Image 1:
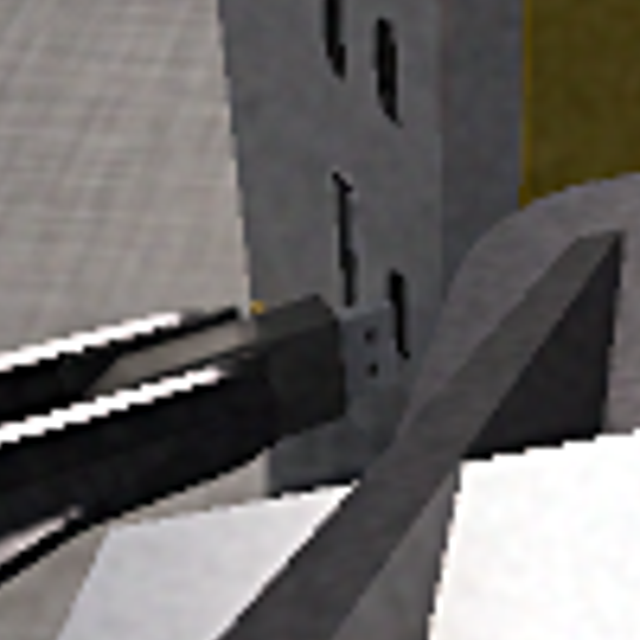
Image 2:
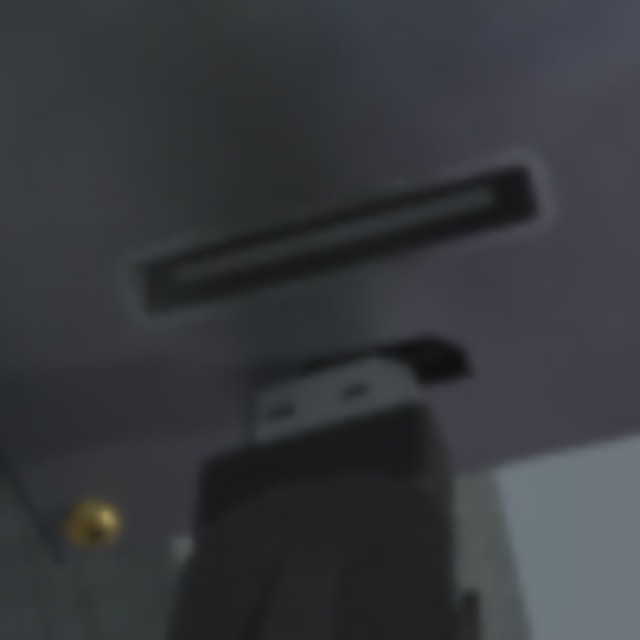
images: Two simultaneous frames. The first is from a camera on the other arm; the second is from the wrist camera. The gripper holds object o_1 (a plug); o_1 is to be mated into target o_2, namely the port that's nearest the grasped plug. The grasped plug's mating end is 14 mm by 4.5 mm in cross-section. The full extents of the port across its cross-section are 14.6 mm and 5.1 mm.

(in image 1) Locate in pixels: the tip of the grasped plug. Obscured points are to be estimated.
[389, 336]

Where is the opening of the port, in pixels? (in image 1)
[397, 311]

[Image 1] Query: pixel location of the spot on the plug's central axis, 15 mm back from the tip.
[296, 368]

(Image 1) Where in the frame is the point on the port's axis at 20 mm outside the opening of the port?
[275, 360]

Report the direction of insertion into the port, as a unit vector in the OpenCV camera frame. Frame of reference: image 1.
[0.79, -0.39, 0.48]

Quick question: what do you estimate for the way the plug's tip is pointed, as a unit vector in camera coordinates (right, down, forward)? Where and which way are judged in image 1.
[0.83, -0.35, 0.43]

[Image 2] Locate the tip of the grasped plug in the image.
[327, 393]

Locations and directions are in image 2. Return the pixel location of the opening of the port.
[376, 373]

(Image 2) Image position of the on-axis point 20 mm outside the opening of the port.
[383, 545]

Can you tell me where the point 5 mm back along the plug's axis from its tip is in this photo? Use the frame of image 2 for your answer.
[326, 430]

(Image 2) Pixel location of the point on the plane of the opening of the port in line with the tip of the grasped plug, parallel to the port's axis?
[327, 383]

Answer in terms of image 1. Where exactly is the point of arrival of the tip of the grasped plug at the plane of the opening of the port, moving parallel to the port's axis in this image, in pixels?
[397, 333]

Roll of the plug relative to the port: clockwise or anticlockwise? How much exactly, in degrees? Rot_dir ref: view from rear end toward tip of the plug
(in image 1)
Anticlockwise, 3 degrees

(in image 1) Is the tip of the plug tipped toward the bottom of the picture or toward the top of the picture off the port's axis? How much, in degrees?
Down, 3 degrees

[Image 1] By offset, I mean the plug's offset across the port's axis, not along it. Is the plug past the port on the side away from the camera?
Yes

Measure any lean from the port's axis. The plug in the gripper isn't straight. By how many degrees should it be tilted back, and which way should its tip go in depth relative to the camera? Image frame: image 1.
3°, tip away from the camera
